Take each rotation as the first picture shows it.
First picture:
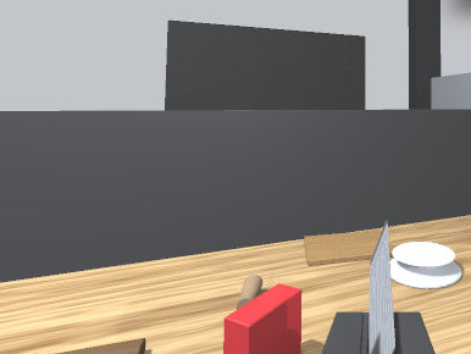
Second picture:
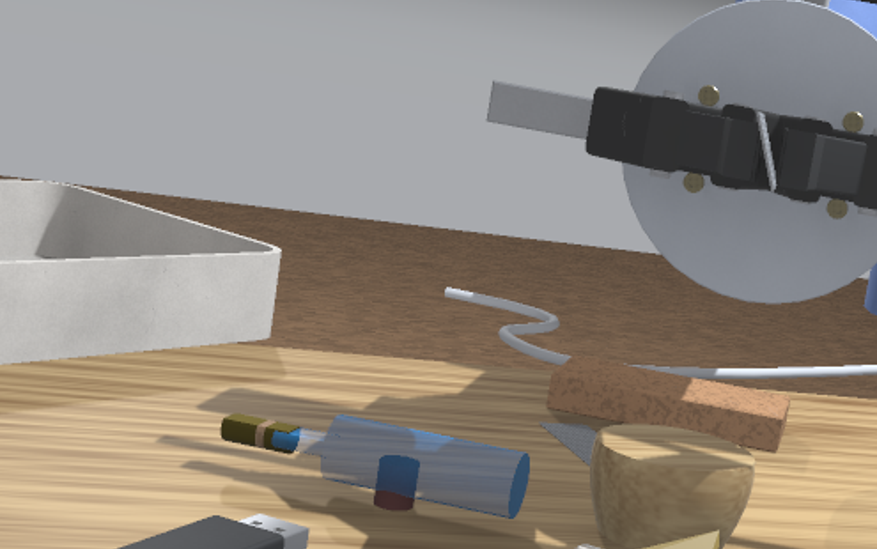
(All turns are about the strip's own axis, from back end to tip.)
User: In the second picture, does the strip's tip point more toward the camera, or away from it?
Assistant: toward
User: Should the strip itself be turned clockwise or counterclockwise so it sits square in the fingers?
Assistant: counterclockwise
